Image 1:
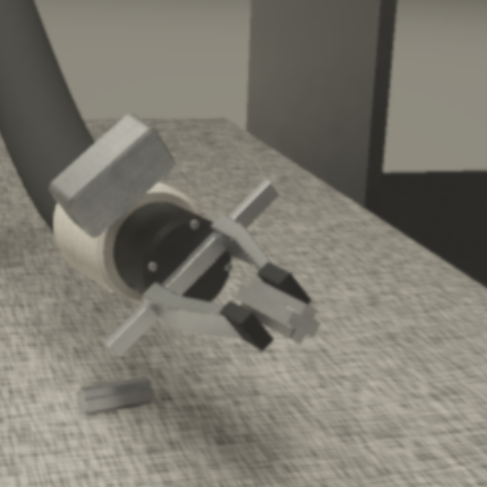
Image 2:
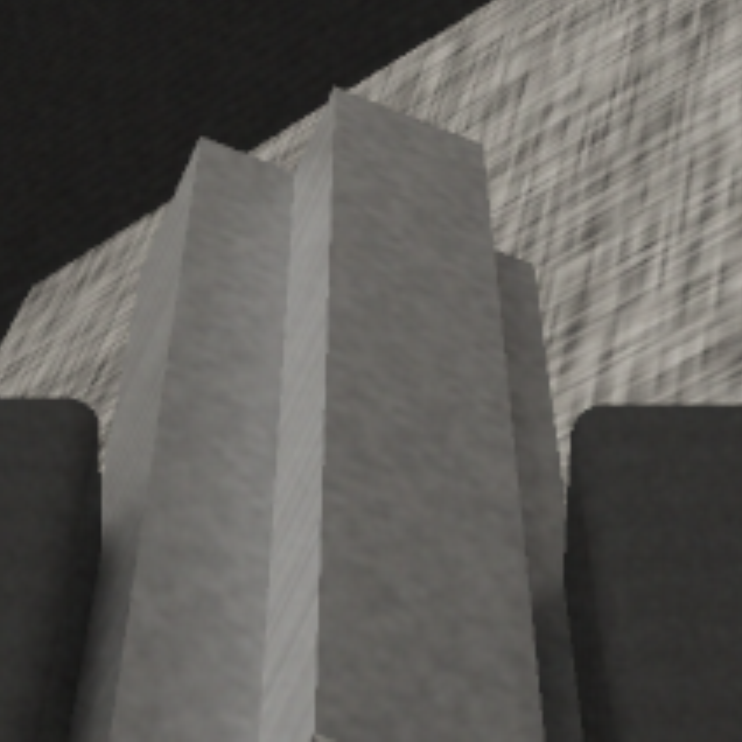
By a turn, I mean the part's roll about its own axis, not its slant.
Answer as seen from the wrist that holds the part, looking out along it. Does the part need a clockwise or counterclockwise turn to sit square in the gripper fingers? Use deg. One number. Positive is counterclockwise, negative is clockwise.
22

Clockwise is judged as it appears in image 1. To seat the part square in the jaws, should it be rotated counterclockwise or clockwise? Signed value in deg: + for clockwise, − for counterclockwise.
22

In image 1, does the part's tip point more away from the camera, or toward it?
Toward
